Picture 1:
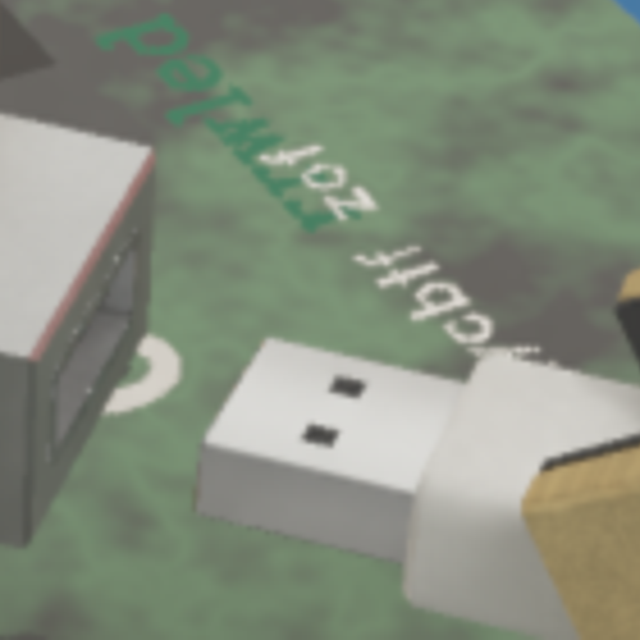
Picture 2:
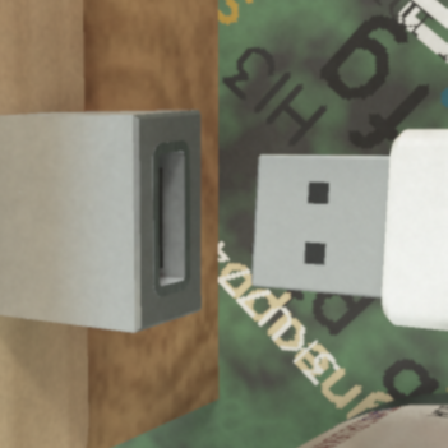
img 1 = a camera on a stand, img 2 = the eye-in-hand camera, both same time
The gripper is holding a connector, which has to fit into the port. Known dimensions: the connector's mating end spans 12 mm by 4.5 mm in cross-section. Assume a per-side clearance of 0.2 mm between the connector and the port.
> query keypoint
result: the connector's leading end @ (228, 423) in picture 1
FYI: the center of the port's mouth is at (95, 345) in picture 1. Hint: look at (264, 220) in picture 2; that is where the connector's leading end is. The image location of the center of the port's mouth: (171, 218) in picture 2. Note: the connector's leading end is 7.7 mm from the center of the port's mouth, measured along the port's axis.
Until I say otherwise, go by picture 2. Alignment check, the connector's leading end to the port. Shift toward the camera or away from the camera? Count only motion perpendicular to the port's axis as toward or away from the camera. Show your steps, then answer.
Picture 2: tip at (264, 220), port at (171, 218)
Picture 1: tip at (228, 423), port at (95, 345)
Let g be the gap along the axis, d the offset away from picture 2's camera, and s the offset downward in picture 2
s ≈ -0.2 mm
In picture 2 it looks 8.2 mm out along the axis: 0.88 g + 0.47 d = 8.2
In picture 1 it looks 2.4 mm across the axis (down is positive): 0.85 d + 0.52 s = 2.4
Solving: g = 7.7 mm, d = 2.9 mm
Final answer: toward

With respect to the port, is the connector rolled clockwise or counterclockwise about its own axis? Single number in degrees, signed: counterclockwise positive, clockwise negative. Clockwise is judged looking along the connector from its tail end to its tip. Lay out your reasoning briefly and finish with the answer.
Across its tip, its midline runs from (260, 285) to (268, 155)
Matched to the port, that would run from (264, 285) to (264, 155)
So it's rolled about 7° clockwise
Final answer: -7
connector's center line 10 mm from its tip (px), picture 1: (408, 466)
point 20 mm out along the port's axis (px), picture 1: (453, 430)
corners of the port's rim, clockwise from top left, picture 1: (134, 243), (131, 317), (55, 451), (57, 375)
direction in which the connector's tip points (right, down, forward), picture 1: [-0.95, -0.18, 0.26]
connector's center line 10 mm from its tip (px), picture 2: (377, 226)
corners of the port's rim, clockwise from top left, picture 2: (158, 154), (184, 150), (184, 279), (159, 286)
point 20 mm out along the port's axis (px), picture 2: (392, 229)
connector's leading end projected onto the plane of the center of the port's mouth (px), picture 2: (186, 216)
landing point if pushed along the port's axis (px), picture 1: (92, 391)
